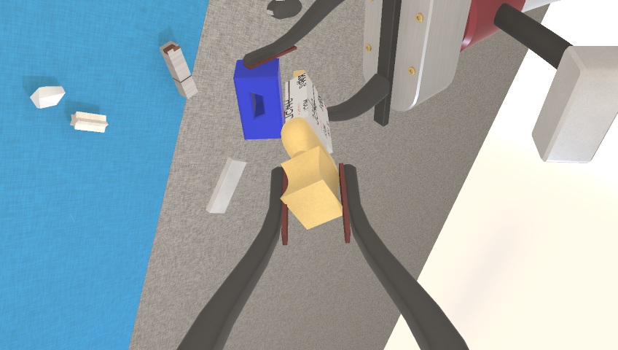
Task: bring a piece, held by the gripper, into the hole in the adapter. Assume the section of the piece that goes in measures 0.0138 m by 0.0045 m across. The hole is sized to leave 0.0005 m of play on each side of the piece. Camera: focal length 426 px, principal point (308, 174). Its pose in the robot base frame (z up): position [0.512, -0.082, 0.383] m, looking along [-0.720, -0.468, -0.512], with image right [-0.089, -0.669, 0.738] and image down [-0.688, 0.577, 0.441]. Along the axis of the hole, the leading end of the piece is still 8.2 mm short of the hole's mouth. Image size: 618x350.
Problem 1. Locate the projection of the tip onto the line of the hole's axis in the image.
(256, 116)
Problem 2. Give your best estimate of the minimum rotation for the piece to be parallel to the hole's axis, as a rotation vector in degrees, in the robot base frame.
[-2, -3, 3]
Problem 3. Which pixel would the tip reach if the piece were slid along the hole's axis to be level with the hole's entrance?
(305, 70)
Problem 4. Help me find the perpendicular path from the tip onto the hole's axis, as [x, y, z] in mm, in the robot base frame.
[-17.3, 17.5, -18.0]
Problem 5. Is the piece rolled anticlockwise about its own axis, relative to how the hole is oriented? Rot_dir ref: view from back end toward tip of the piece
yes
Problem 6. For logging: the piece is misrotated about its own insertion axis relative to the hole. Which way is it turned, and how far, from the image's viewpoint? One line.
counterclockwise 27.3 degrees
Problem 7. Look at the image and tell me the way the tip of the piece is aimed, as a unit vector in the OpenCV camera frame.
[-0.04, -0.66, 0.75]
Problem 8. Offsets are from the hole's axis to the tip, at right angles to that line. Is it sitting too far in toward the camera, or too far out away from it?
Too far in toward the camera
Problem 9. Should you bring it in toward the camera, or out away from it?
Out away from it
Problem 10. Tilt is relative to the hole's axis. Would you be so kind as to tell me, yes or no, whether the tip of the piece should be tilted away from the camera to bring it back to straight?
No
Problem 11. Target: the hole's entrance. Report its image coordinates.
(257, 105)
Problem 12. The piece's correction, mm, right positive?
-22 mm
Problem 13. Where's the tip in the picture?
(305, 80)
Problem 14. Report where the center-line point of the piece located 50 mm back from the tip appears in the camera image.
(310, 148)
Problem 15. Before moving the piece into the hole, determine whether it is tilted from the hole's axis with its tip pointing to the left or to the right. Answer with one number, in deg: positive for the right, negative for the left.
-1.0
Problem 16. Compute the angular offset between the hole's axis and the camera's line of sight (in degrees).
36.1°
